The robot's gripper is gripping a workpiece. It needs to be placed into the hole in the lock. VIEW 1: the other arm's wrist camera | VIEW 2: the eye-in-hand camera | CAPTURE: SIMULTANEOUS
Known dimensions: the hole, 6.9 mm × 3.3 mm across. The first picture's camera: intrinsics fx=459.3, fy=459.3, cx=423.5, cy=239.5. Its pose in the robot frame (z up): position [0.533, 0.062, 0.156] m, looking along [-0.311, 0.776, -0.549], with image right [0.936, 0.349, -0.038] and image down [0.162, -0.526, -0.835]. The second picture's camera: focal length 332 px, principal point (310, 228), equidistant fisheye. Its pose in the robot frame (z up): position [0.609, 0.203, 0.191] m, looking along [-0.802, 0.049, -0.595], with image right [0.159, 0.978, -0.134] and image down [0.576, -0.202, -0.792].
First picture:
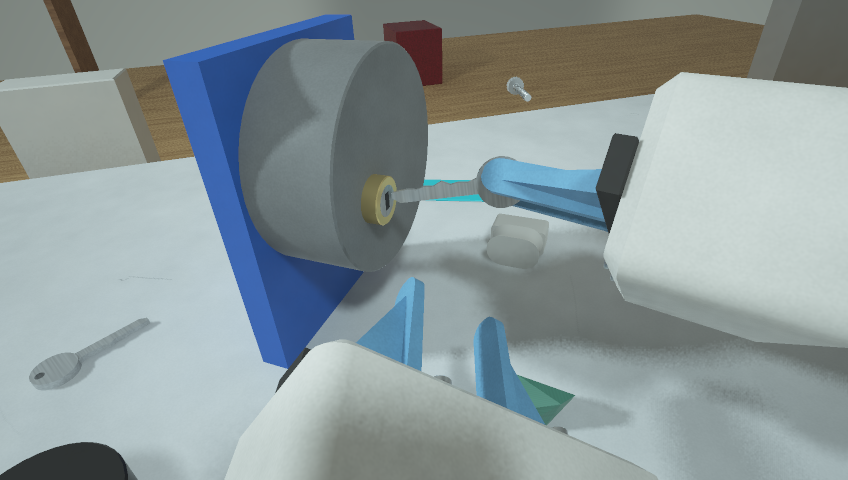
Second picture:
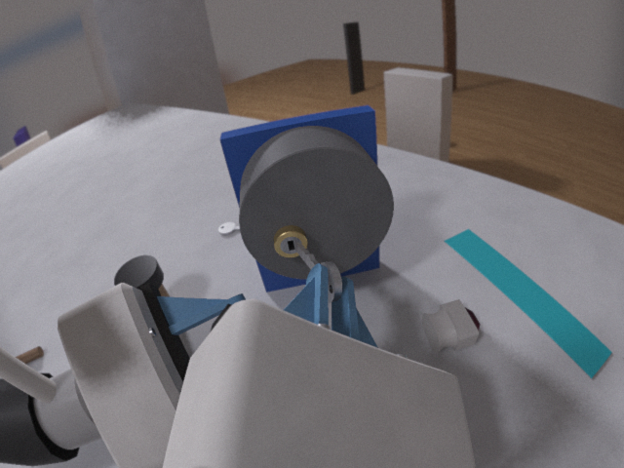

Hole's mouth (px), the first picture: (387, 200)
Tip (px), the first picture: (392, 195)
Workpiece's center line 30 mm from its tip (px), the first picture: (471, 185)
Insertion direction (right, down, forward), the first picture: [-0.94, -0.16, 0.31]
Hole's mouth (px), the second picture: (291, 245)
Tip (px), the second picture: (296, 243)
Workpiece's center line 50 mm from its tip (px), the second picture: (337, 292)
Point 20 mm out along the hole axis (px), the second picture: (295, 269)
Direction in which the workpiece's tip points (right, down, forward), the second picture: [-0.39, -0.39, 0.83]
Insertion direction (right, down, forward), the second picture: [-0.16, -0.58, 0.80]
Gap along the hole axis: 0.6 mm
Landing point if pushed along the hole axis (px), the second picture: (296, 243)
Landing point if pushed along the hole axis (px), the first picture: (390, 194)

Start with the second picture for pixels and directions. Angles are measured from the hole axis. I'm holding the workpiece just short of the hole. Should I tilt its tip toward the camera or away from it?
Toward the camera.

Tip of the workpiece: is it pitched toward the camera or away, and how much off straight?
Away, 8°

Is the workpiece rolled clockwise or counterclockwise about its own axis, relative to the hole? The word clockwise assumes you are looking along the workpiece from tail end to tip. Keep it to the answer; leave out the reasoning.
Clockwise

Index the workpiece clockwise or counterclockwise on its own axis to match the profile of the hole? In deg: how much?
Counterclockwise, 15°

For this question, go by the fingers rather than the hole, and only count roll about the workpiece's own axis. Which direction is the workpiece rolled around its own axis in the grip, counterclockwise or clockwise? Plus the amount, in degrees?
Counterclockwise, 30°

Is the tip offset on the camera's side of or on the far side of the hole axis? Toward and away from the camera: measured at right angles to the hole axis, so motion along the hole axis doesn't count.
Camera's side

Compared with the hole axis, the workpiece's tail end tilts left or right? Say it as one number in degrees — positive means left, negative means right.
-15

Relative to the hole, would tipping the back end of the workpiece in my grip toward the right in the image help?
No

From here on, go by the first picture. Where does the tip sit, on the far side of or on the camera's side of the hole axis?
Far side

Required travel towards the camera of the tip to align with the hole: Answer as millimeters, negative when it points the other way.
2.5
